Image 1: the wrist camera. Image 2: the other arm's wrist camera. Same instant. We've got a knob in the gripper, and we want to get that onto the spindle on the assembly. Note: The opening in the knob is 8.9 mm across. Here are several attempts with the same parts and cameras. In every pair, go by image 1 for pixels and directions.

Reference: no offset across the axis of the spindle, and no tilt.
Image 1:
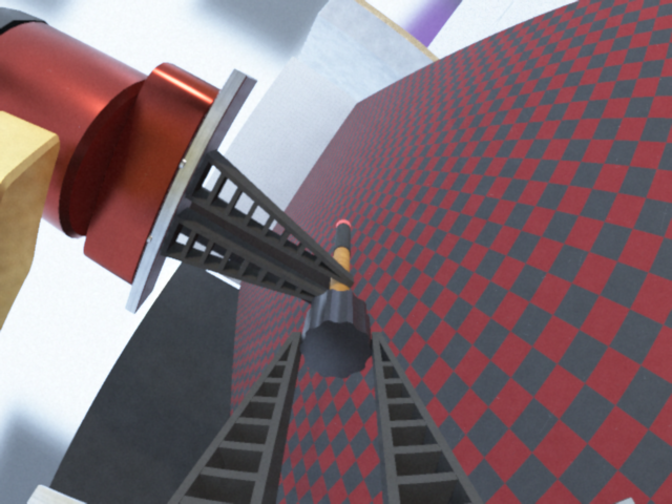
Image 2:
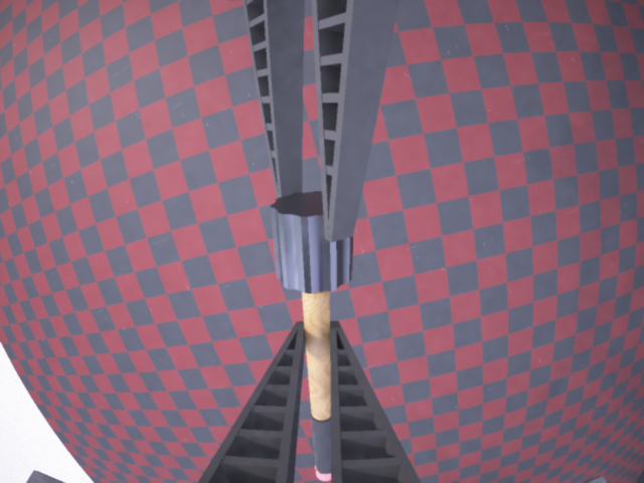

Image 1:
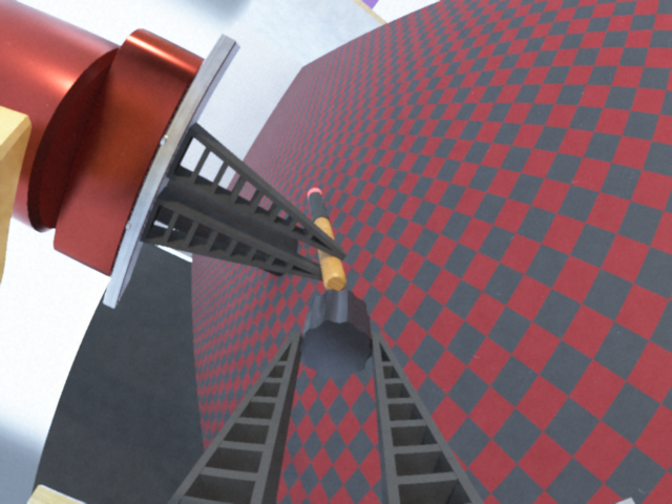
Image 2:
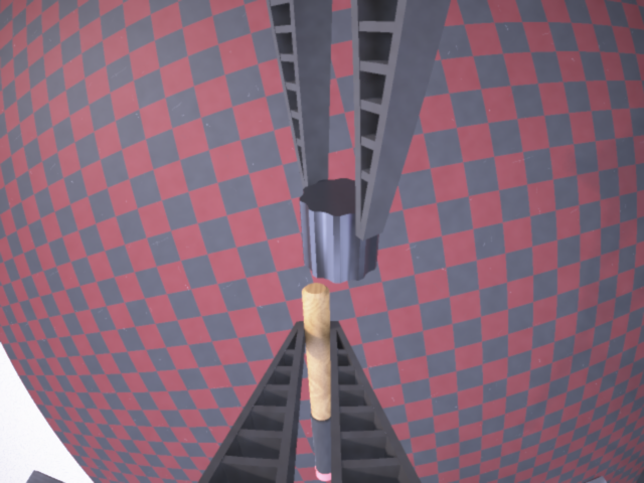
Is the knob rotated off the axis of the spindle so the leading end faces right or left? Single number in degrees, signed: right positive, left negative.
8
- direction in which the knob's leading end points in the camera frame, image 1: [0.00, -0.35, 0.94]

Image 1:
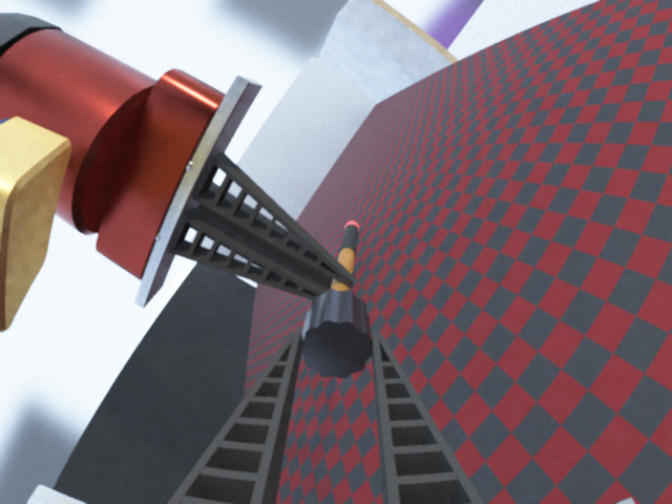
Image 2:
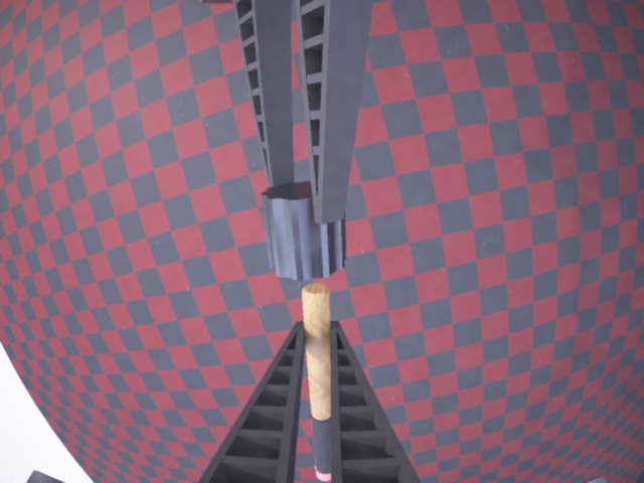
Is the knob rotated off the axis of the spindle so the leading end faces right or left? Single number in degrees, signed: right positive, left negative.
-3
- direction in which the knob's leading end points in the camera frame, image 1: [0.00, -0.35, 0.94]

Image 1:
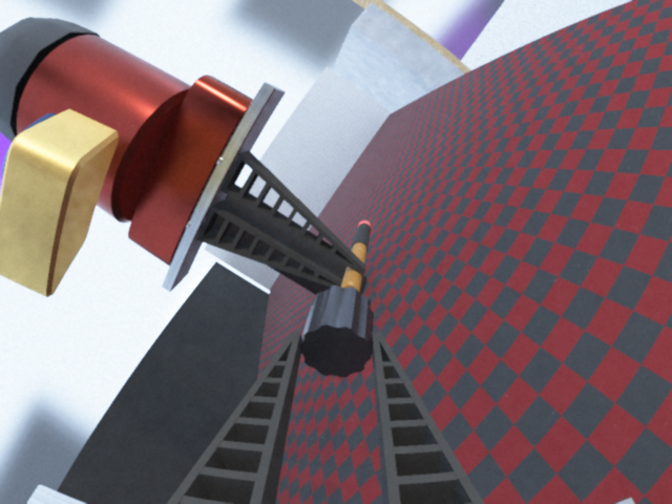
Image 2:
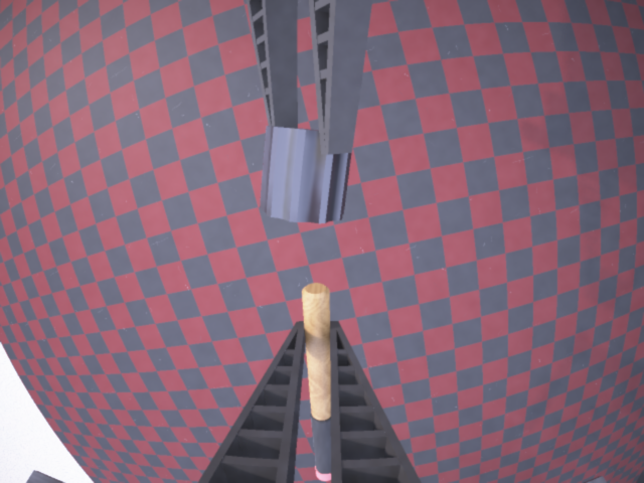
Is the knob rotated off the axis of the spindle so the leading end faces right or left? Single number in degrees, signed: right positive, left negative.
-2
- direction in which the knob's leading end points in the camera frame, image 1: [0.09, -0.47, 0.88]

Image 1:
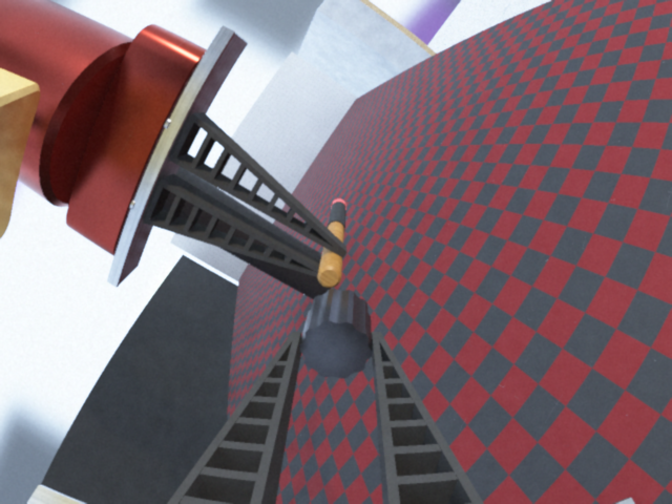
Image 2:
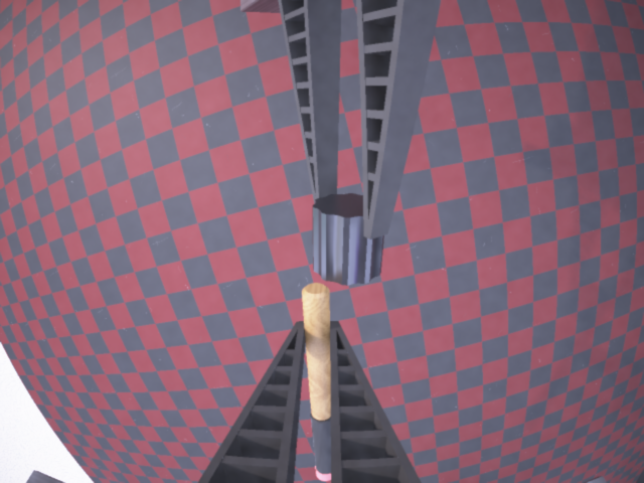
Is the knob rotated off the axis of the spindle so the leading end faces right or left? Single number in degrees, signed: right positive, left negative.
2
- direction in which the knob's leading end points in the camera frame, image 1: [0.03, -0.36, 0.93]

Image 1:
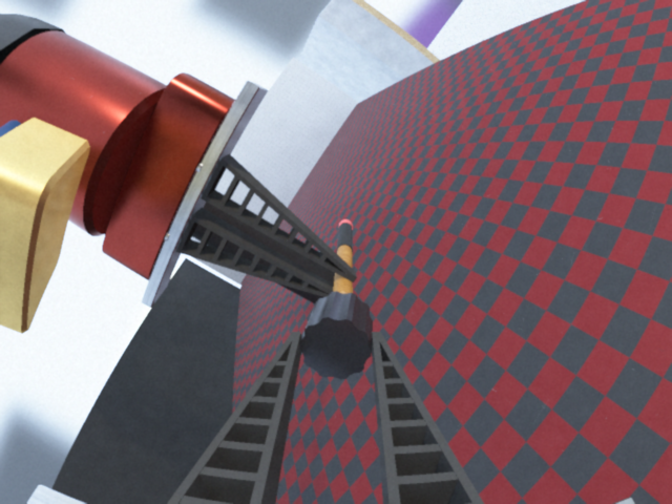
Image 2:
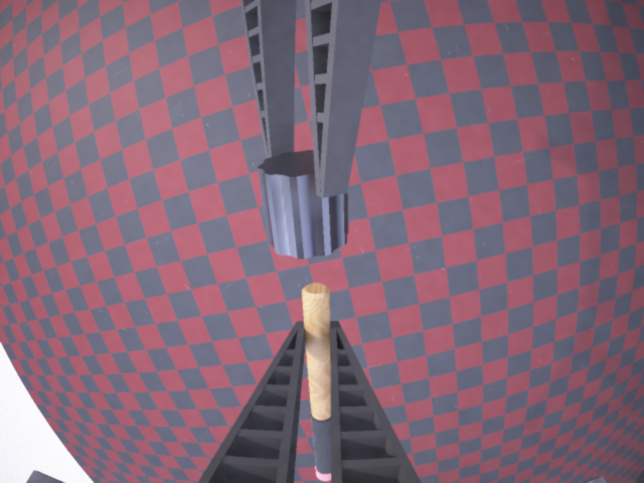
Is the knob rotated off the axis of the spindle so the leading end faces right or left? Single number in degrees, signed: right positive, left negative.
4
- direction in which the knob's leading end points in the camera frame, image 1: [0.08, -0.27, 0.96]
